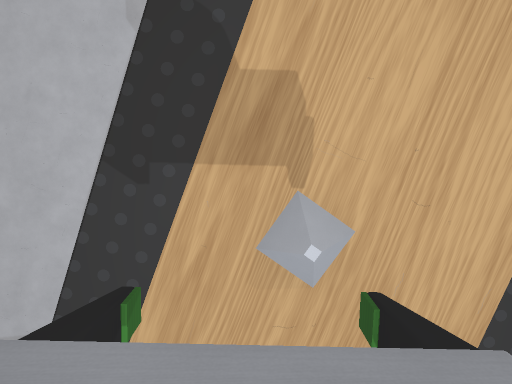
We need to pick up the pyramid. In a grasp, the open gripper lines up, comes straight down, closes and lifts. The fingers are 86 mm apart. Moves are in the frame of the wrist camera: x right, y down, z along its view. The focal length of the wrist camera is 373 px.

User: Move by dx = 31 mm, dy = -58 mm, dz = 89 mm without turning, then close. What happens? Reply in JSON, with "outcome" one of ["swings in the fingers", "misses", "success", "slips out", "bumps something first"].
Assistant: {"outcome": "misses"}
